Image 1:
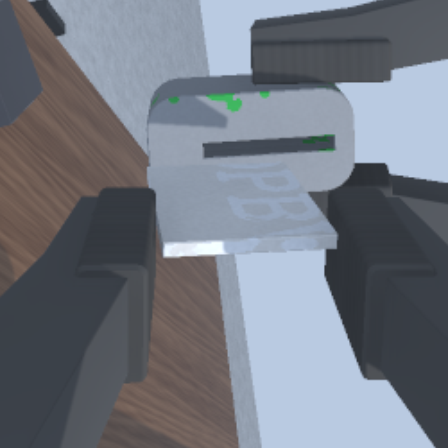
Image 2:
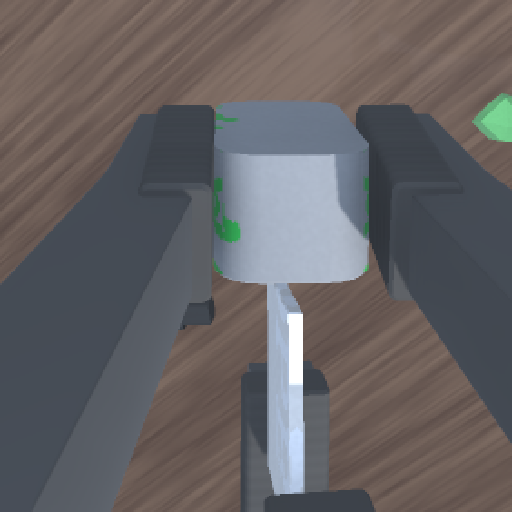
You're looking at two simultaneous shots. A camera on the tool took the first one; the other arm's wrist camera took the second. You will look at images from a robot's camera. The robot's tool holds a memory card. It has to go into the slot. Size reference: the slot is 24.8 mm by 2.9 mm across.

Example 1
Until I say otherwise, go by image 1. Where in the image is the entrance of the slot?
(269, 146)
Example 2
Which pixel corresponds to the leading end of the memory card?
(216, 169)
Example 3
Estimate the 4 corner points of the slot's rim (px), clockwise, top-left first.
(202, 143), (334, 135), (334, 149), (203, 158)
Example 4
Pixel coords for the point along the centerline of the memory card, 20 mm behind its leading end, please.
(236, 212)
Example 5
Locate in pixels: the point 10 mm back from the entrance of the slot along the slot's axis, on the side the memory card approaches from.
(274, 163)
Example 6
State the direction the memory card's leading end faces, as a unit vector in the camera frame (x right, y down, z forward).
[-0.17, -0.18, 0.97]
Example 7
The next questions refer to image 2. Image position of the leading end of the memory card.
(283, 288)
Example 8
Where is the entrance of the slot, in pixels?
(288, 239)
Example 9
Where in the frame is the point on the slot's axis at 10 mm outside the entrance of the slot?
(288, 308)
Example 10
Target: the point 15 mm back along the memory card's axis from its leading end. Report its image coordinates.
(283, 388)
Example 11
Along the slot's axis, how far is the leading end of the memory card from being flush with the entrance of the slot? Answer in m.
0.0113 m
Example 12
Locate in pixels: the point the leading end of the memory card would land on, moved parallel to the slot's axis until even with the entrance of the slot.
(283, 216)
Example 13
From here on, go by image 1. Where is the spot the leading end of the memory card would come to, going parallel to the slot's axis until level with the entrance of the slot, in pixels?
(214, 150)
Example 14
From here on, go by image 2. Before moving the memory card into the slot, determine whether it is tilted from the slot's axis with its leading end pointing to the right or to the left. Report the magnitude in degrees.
1 degree left
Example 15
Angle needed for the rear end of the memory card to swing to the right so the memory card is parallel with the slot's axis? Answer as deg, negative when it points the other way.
-1
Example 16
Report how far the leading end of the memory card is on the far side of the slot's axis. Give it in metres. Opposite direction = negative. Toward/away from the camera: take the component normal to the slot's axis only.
0.0103
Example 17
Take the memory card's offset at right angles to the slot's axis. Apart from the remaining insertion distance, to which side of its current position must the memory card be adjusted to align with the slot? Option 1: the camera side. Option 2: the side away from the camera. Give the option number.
1
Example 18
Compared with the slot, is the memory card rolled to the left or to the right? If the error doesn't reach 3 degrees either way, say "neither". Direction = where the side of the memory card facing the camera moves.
right
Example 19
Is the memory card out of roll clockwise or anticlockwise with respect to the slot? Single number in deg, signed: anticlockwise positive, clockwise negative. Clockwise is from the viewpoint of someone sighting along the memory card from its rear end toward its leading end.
-4
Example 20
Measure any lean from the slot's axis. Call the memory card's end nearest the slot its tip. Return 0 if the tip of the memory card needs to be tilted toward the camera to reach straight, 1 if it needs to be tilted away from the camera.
0
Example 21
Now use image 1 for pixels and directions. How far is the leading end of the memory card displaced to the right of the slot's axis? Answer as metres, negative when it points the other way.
-0.0101
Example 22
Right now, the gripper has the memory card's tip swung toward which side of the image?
Left
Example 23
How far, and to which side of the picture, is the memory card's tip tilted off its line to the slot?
6° to the left
